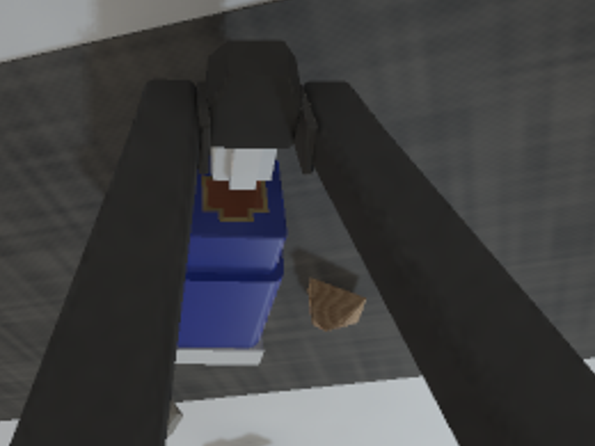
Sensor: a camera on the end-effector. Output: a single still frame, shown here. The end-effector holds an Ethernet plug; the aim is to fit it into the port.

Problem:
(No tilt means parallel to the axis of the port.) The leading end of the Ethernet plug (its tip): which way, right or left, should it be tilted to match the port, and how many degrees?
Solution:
Left, 2.0°
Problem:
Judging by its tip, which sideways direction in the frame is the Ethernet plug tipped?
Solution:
Right
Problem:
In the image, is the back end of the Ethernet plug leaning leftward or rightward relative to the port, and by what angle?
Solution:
Leftward, 2.0°
